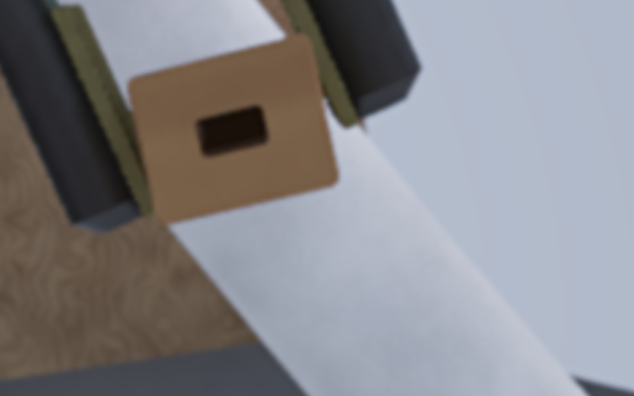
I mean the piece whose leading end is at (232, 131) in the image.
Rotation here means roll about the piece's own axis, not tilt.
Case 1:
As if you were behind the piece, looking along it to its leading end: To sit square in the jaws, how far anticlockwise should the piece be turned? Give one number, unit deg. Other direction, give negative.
-11
